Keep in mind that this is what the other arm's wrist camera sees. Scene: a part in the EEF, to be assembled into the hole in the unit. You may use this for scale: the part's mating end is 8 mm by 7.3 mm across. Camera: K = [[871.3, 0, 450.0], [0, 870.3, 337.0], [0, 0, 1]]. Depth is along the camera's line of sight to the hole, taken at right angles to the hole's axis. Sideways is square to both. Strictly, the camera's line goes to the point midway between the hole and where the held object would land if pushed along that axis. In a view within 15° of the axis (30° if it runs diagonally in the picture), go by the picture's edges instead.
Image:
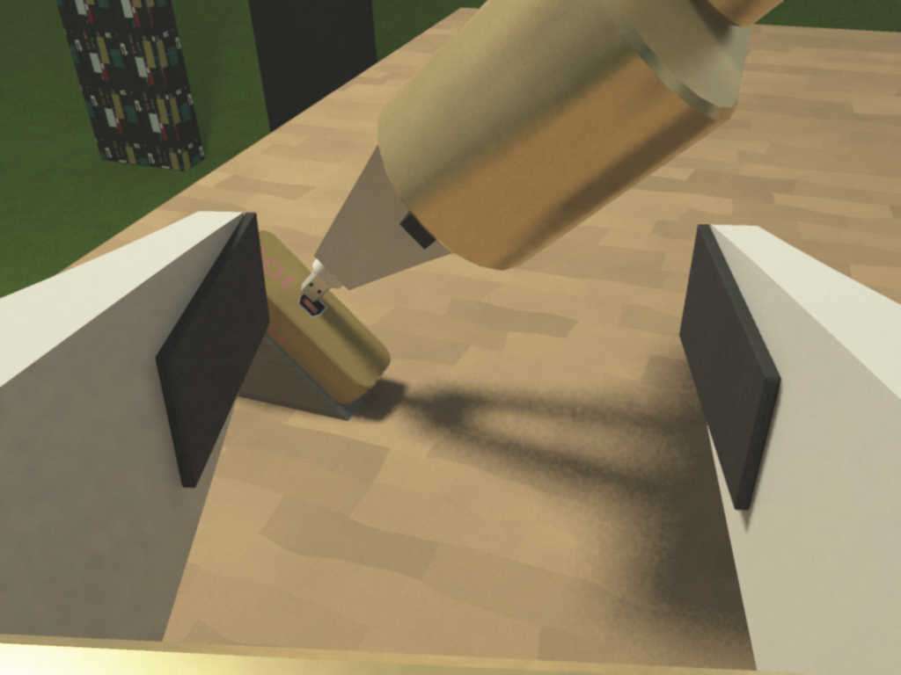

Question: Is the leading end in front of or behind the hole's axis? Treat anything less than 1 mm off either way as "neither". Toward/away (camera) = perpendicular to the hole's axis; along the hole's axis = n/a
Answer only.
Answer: Behind
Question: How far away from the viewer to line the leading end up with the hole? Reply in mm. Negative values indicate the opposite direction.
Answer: -2.7
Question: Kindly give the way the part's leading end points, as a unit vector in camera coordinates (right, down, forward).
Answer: [-0.61, 0.48, 0.63]
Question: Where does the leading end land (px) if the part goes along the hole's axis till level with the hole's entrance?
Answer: [308, 293]
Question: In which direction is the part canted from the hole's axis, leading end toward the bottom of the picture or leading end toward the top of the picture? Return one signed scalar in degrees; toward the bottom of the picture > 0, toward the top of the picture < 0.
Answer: 1.9
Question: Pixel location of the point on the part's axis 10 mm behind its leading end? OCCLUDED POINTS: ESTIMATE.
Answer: [326, 275]
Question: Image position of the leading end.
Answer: [311, 291]
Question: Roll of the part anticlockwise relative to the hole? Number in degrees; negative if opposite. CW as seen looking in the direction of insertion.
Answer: 3.6
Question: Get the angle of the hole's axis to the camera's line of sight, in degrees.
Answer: 45.7 deg
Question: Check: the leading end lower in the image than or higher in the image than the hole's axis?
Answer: Higher
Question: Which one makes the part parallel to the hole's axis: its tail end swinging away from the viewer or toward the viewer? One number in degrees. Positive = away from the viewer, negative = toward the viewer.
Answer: 0.1
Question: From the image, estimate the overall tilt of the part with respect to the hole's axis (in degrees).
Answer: 1.9 deg
